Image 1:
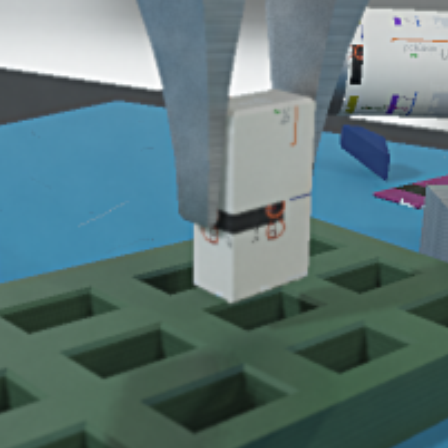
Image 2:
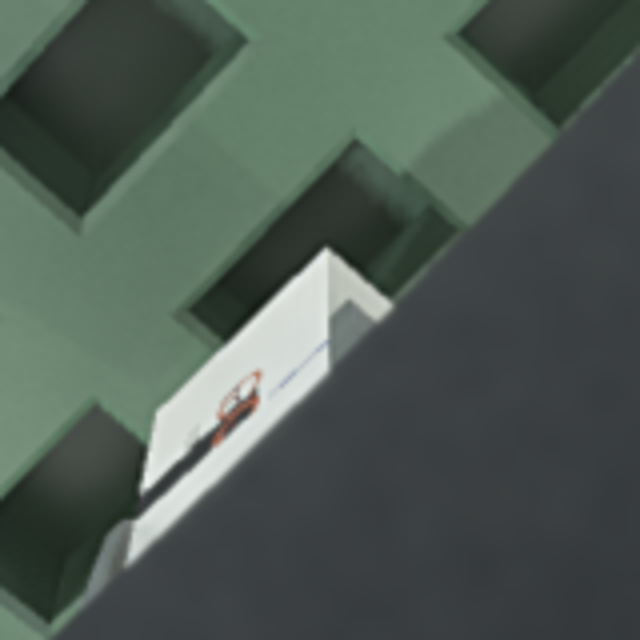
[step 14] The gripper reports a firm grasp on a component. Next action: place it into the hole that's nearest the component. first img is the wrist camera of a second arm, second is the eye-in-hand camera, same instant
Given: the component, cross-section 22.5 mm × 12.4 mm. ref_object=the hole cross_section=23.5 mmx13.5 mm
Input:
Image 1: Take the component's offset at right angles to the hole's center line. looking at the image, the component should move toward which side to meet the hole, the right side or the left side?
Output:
the right side
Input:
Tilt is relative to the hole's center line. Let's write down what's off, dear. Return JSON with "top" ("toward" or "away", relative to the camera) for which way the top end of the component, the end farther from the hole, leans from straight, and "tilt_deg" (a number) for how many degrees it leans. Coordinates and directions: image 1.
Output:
{"top": "toward", "tilt_deg": 3}
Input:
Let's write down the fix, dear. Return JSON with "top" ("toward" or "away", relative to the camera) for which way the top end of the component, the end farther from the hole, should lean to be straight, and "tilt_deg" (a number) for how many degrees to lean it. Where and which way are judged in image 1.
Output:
{"top": "away", "tilt_deg": 3}
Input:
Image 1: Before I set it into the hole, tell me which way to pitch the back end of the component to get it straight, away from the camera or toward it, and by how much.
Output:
Away from the camera by 3°
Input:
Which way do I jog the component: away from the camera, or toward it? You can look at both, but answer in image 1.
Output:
away
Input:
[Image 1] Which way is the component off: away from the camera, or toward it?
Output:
toward
